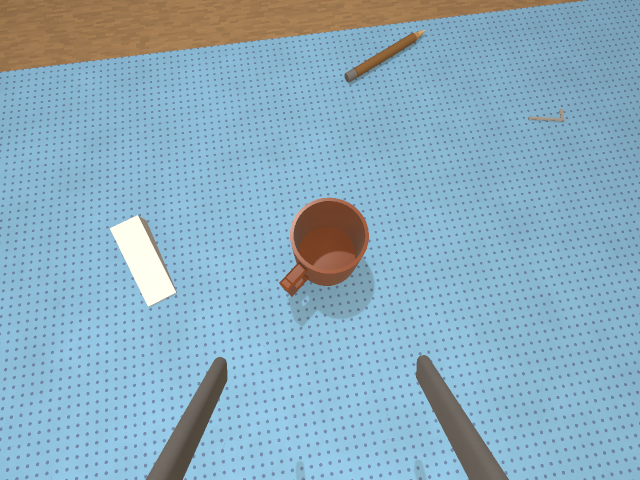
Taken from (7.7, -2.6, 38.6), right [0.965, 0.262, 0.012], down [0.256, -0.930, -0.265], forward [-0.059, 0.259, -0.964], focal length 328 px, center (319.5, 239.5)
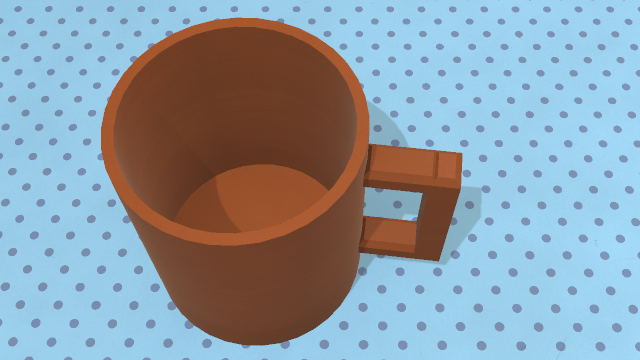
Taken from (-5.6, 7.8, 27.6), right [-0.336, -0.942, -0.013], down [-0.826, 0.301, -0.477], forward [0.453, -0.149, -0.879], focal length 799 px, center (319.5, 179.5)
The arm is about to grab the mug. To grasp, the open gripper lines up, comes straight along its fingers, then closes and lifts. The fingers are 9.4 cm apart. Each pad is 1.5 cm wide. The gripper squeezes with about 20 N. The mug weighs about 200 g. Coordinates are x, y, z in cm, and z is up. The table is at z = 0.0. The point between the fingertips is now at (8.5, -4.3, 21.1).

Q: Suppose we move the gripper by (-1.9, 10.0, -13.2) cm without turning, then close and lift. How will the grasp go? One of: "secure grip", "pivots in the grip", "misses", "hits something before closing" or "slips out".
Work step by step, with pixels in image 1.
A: Open fingertips: (279, 241) and (375, 240)
Their height above the table: 7.9 cm
Way in: clear.
The fingers overlap it by 1.3 cm from their tips.
Width at the pads: 7.4 cm
Once gripped, the pads press on it head-on.
Weight: about 200 g
Center of mass: (323, 251)
The pads can hold that.
Answer: secure grip
